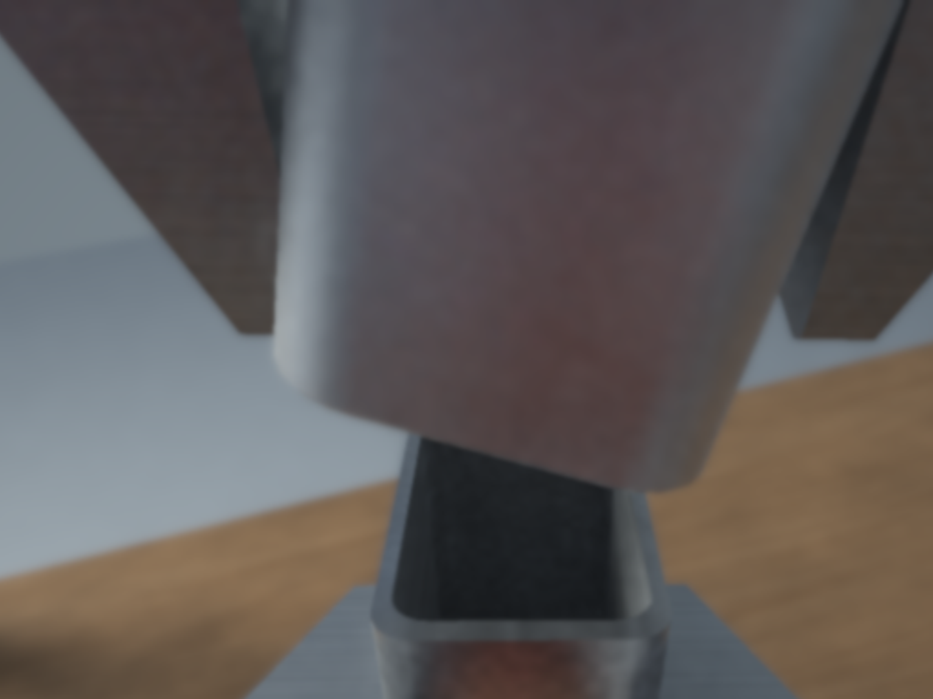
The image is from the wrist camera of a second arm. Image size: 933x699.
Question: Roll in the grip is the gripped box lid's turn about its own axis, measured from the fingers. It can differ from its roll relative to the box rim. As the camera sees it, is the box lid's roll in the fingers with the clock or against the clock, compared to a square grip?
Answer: with the clock

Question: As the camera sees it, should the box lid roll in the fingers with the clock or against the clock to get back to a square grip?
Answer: against the clock

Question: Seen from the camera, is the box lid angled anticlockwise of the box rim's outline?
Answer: No

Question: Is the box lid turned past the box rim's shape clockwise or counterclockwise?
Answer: clockwise

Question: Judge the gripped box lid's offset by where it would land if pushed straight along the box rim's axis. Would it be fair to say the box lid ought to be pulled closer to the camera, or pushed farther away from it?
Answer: pulled

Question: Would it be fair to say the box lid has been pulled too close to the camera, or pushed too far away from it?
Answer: pushed

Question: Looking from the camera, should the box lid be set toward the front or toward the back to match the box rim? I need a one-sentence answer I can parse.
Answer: It should be set toward the front.

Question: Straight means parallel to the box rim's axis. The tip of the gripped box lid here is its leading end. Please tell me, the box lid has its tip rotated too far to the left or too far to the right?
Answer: Too far to the left.

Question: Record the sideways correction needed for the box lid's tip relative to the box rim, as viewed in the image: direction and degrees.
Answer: Right, 13°

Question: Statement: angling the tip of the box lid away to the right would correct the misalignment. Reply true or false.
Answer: true
